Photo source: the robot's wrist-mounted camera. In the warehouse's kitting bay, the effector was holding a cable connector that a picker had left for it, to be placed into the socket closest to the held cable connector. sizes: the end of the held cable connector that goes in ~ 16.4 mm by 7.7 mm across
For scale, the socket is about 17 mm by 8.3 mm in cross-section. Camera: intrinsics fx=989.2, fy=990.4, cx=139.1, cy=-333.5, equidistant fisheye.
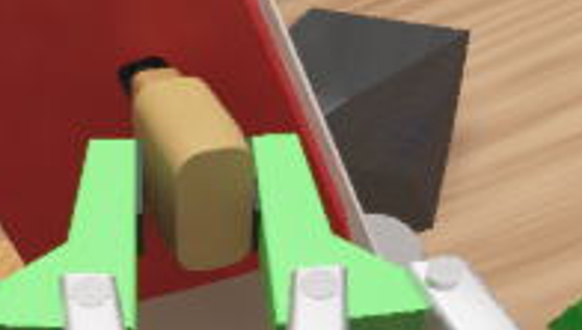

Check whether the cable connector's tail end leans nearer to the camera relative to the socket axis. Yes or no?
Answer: yes
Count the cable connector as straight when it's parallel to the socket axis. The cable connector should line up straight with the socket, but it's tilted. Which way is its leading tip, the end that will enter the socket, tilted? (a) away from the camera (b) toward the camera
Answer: a
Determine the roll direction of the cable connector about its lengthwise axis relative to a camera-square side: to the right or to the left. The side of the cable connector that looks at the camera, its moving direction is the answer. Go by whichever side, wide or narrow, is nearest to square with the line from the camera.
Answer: right
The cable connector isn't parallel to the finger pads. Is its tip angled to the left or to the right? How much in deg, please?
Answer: left, 15°
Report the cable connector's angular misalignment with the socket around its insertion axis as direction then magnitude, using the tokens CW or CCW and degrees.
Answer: CW 22
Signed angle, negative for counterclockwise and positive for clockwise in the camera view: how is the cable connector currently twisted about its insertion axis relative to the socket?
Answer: 22°
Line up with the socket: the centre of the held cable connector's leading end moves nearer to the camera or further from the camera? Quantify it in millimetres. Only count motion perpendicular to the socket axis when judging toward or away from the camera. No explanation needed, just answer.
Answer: further, 0.2 mm
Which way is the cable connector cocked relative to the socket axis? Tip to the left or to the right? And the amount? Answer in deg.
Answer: left, 17°
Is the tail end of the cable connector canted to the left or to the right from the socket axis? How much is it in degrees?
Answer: right, 17°
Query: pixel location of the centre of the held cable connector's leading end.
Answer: [156, 114]
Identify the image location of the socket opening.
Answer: [157, 101]
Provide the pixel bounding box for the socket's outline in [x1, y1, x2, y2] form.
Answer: [112, 52, 201, 147]
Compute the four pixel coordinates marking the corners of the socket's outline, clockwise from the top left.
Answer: [112, 68], [162, 52], [201, 133], [153, 147]
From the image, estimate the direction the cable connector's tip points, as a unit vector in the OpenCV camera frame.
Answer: [-0.25, -0.04, 0.97]
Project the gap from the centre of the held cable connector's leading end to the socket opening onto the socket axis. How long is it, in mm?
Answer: 4.1 mm
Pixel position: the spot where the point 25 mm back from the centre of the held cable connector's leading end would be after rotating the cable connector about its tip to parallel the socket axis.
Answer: [149, 215]
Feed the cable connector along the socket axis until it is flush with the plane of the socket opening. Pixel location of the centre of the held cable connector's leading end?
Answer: [157, 100]
